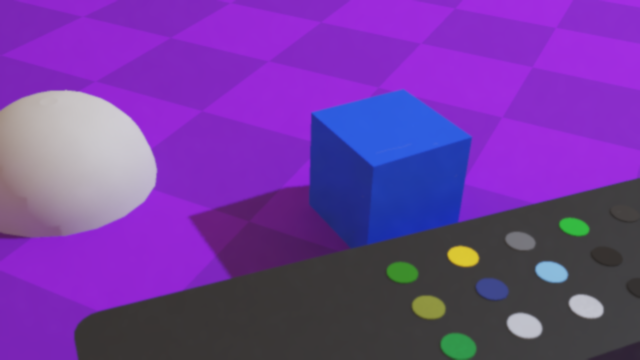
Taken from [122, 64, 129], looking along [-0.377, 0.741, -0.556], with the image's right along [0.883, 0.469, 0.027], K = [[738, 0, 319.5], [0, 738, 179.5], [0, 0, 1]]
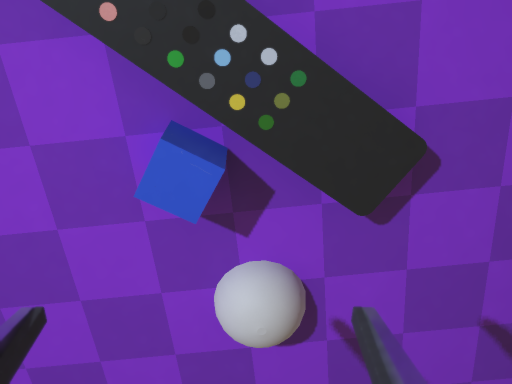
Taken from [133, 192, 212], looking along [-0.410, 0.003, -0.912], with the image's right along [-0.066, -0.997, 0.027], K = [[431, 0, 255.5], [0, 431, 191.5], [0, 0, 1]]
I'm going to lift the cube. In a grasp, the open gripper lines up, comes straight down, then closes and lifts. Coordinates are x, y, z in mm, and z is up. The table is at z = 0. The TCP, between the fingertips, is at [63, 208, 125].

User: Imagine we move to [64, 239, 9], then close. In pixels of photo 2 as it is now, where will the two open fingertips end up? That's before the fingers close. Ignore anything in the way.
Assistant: [82, 158] and [236, 160]

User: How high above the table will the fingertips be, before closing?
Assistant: 9 mm

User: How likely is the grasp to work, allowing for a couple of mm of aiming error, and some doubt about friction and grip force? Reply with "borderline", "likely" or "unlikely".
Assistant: likely

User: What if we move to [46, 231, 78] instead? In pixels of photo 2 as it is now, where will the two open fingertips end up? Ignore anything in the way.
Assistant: [51, 266] and [260, 266]

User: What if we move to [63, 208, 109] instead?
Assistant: [71, 274] and [338, 274]

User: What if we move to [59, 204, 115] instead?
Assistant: [81, 298] and [359, 298]

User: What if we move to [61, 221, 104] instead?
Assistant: [37, 272] and [294, 273]

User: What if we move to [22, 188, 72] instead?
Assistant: [179, 301] and [368, 301]

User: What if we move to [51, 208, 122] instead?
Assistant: [64, 339] and [347, 338]

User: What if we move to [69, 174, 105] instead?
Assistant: [189, 238] and [453, 240]
